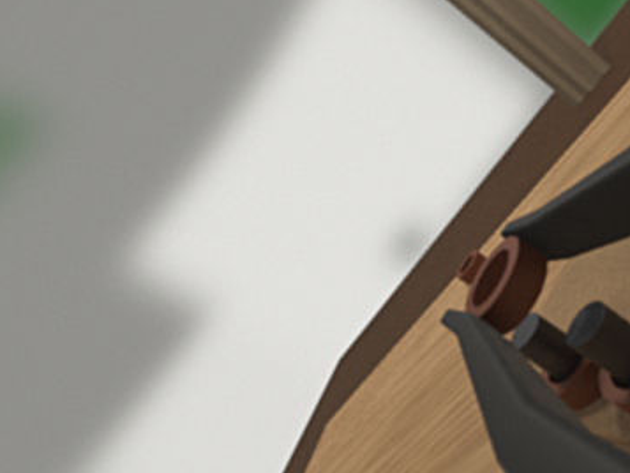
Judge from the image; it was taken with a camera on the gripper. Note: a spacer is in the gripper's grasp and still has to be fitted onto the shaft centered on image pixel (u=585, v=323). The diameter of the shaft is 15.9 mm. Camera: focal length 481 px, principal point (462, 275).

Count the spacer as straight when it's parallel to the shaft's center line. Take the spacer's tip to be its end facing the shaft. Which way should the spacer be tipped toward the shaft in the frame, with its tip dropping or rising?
dropping

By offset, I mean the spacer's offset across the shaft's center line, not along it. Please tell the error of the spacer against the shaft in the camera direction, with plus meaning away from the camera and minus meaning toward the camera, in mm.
+16.6 mm

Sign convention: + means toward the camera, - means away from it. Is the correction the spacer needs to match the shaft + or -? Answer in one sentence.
The correction is +.

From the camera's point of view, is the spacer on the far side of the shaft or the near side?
The far side

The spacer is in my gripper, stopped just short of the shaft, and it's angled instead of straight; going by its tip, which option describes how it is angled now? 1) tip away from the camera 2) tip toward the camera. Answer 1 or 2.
1

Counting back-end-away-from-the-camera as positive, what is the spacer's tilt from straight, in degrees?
-2.2 degrees

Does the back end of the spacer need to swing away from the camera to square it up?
Yes
